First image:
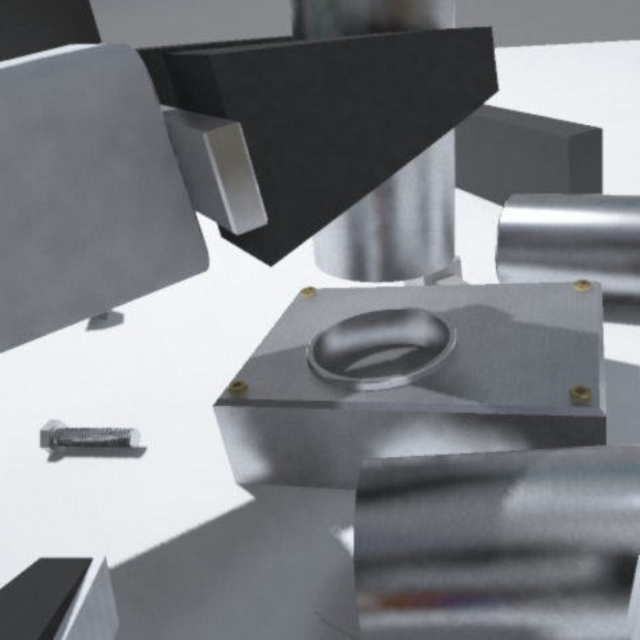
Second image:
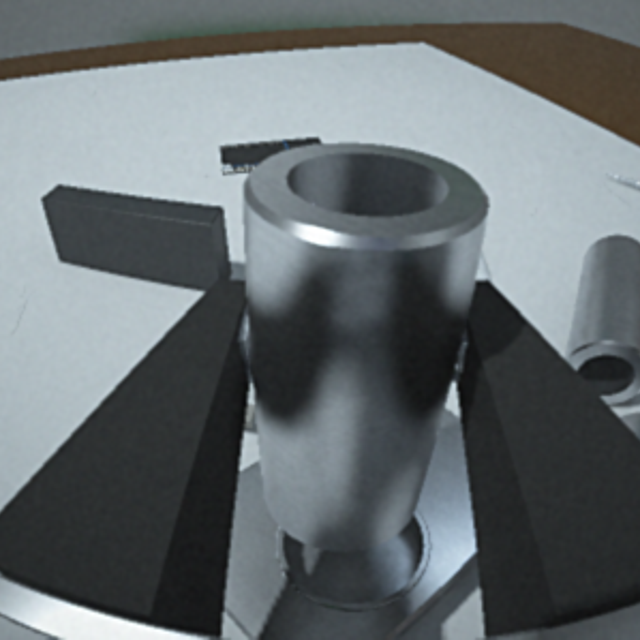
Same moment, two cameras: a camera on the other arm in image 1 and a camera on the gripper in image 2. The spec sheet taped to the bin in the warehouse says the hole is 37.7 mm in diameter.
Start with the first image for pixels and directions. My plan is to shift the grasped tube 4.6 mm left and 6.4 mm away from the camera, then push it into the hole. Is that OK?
No. That move goes the wrong way. Tilt the grasped tube's upper end 5 degrees left, pivoting on its leading end. Move the grasped tube 4.6 mm left and 6.4 mm toward the camera. Then slide it straight in.
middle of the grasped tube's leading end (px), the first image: (384, 254)
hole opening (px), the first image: (380, 340)
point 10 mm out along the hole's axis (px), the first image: (375, 308)
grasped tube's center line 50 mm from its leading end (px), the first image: (374, 55)
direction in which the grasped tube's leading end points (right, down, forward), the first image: [0.05, 0.89, 0.45]
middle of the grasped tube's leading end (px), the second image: (341, 486)
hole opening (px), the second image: (353, 542)
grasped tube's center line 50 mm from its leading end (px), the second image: (354, 342)
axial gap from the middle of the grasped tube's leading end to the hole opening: 22.2 mm
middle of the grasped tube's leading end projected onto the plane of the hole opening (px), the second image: (341, 520)
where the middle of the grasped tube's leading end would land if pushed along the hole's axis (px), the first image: (395, 327)

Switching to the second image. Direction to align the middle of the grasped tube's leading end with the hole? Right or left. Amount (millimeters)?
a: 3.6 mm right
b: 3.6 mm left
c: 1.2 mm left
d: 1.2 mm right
a

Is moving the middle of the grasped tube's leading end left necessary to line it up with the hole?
no

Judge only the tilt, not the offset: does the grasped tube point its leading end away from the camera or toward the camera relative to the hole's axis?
toward

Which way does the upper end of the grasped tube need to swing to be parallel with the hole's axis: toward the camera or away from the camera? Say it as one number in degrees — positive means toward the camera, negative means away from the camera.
+5
